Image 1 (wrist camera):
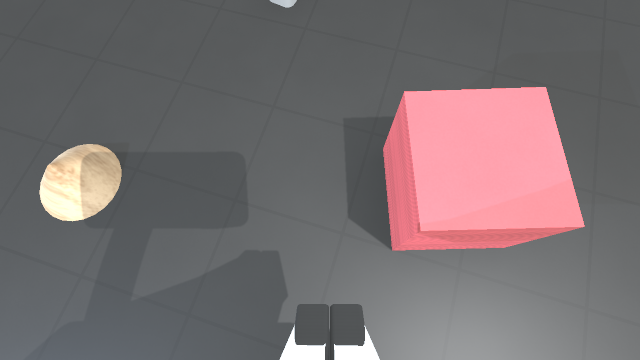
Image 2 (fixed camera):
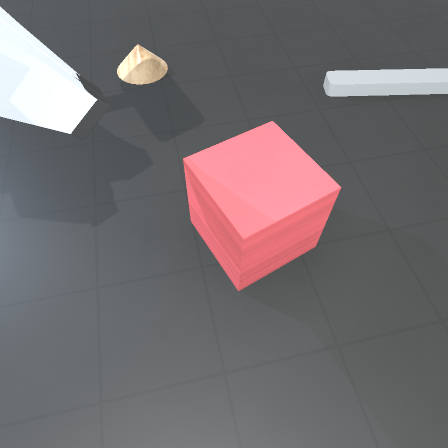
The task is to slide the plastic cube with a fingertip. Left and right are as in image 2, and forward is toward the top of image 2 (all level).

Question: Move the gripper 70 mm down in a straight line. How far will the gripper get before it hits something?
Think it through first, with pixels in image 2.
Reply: Path of the gripper's tip: [91, 114] to [125, 207]
Height above the table: 69 mm to -1 mm
After 64 mm, a finger hits the table at [109, 204].
Answer: About 64 mm
